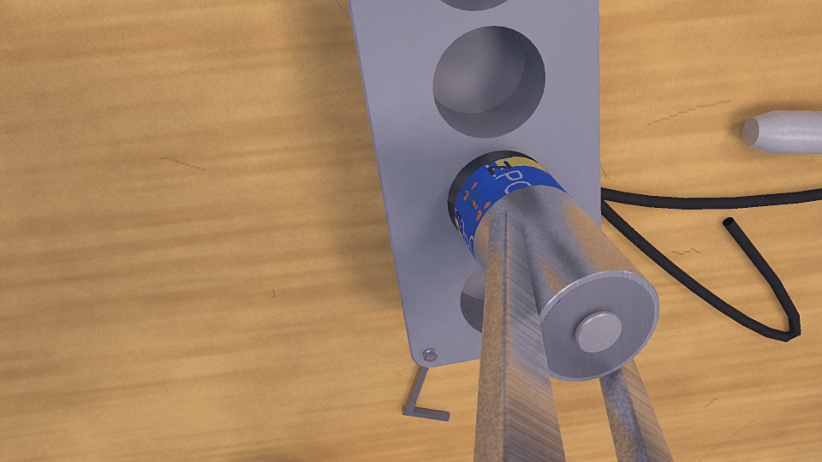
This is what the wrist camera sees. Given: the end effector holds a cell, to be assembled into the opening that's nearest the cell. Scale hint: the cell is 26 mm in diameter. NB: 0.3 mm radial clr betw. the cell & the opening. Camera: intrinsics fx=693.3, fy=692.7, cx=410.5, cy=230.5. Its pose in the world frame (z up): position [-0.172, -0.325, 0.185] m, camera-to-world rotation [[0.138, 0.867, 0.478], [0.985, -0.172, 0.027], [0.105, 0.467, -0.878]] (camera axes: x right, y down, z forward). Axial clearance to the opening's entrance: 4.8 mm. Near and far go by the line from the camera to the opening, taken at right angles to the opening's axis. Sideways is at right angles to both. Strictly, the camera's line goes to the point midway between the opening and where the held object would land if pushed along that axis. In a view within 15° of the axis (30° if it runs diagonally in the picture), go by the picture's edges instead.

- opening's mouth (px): x=499, y=199
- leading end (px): x=504, y=204
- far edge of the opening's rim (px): x=519, y=239
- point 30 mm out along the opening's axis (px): x=529, y=259
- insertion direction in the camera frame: [-0.11, -0.47, 0.88]
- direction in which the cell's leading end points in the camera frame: [-0.23, -0.50, 0.84]
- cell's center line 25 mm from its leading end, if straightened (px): x=530, y=254
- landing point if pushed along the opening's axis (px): x=500, y=196

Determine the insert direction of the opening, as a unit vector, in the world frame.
[0.00, 0.00, -1.00]

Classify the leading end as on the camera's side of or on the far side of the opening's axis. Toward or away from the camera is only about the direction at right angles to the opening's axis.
camera's side

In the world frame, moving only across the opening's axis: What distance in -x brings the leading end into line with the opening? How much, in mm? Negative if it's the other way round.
-1

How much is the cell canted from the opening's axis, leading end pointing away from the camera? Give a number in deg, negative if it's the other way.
-6

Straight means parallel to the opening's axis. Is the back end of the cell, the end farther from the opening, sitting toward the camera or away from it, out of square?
Away from it

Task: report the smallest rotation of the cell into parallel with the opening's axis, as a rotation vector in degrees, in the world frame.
[7, -4, 0]

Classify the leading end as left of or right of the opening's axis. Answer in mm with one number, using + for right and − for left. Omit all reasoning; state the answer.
+1
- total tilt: 8°
